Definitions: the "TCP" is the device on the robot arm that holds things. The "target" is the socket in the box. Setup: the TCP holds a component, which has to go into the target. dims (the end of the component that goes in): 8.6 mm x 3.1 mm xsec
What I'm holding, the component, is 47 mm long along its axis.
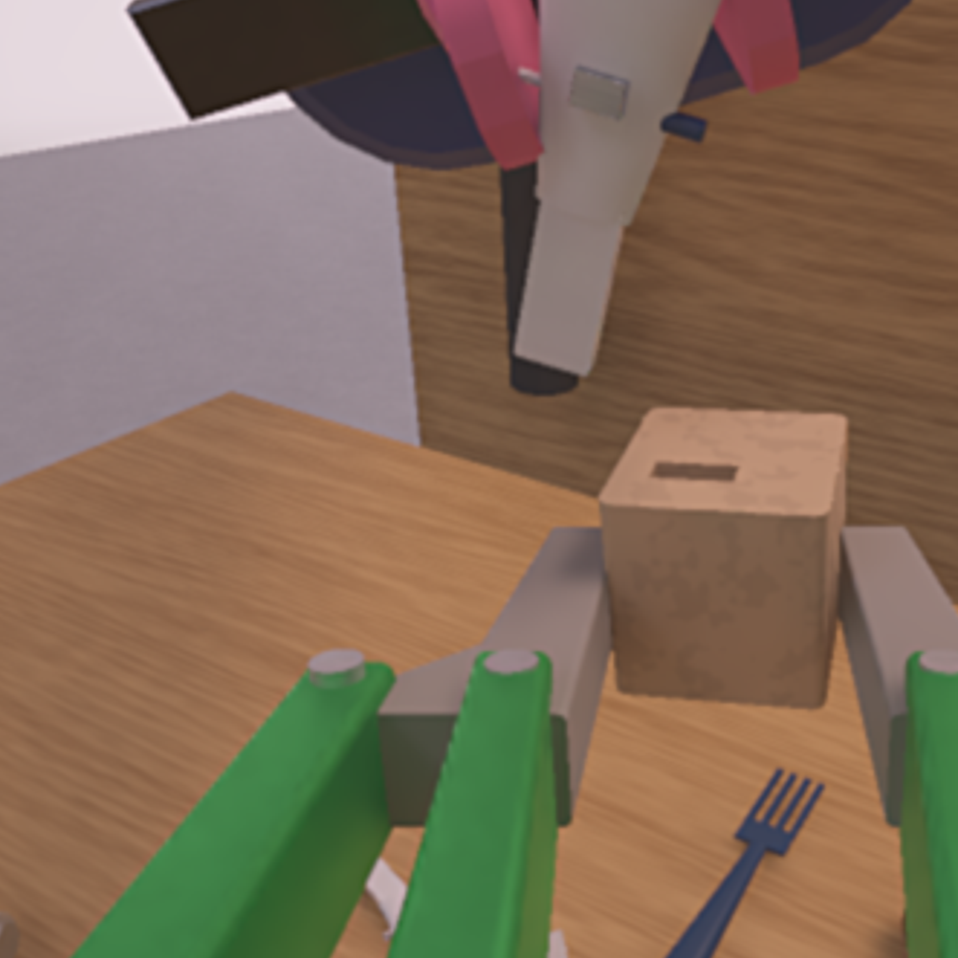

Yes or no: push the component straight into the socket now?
No. Swing the component's back end 16.1 deg left and 5.7 deg away from the camera, pivoting on its tip. Turn it 2.2 deg clockwise, as seen from its back end. Shift the component 14.9 mm right and 8.3 mm toward the camera. Then guide it straight in.

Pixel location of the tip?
(553, 360)

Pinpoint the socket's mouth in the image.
(694, 471)

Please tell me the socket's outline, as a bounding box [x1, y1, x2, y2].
[647, 461, 739, 482]

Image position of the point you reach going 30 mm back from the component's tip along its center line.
(607, 92)

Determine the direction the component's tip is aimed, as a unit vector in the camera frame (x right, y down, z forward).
[-0.26, 0.82, 0.52]

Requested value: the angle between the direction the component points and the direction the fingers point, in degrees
84.4 deg

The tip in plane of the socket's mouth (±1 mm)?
No

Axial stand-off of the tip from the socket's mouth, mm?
11.3 mm

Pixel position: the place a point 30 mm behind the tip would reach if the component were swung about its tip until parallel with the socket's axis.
(523, 78)

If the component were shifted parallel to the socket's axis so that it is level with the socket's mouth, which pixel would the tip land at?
(563, 450)

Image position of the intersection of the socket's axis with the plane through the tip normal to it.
(689, 378)
